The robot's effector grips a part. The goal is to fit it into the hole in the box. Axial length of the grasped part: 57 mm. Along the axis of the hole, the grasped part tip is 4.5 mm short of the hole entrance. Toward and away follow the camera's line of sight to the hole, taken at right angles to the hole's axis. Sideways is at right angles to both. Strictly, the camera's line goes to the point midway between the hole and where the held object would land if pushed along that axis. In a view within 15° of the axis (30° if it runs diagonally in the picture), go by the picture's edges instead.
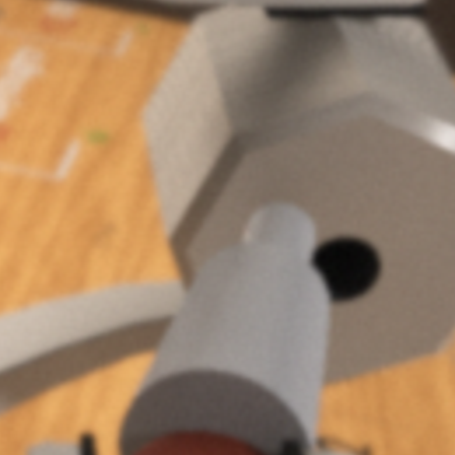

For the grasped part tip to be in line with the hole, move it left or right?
right
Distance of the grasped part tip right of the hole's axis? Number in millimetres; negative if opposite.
-4.2
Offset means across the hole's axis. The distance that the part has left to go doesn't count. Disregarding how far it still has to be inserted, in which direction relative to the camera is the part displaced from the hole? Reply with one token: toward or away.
toward
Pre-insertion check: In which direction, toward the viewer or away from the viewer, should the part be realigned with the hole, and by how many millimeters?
Away from the viewer, 8.9 mm
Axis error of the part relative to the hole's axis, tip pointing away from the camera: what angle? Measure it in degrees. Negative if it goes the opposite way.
10.3
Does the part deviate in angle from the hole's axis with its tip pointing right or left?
right
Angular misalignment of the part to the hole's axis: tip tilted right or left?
right
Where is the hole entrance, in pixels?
[342, 269]
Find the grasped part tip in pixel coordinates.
[281, 232]
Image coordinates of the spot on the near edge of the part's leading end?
[273, 202]
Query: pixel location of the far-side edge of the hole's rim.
[351, 298]
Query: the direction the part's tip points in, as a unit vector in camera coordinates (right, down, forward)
[0.29, -0.41, 0.87]
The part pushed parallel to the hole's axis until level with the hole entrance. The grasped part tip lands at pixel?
[274, 208]
